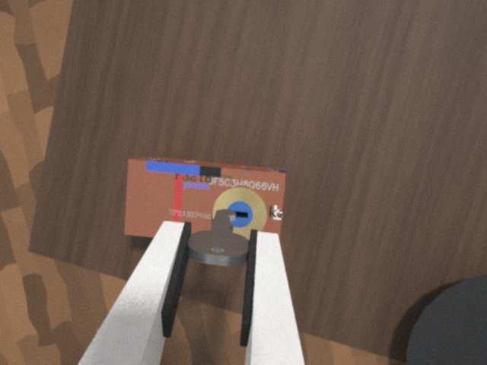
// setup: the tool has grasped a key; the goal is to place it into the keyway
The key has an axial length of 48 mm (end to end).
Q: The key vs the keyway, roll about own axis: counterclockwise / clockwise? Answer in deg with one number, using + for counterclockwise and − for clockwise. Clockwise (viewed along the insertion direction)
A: -2
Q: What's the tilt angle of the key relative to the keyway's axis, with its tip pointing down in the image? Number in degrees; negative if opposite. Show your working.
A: Tip at [226, 211]
30 mm back along its center line: [220, 238]
If it were straight, that would be at [212, 225]
The difference has a component of 13.1 px down in the image
At about 2.69 px/mm, that's 13.1 / 2.69 = 4.9 mm
Its back end leans asin(4.9 / 30) = 9° that way, so its tip points up in the image
So: -9
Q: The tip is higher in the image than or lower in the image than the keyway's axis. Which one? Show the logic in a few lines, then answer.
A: Tip at [226, 211], keyway at [239, 214]
Gap along the axis ≈ 42.7 mm
Pushed straight in, it lands at [240, 199]
Its miss has a component of 15.4 px up in the image
Scale that way ≈ 1.82 px/mm
Offset = 15.4 / 1.82 = 8.5 mm
So: Higher
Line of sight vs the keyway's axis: 13°
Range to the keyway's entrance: 22.2 cm
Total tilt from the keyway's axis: 11°
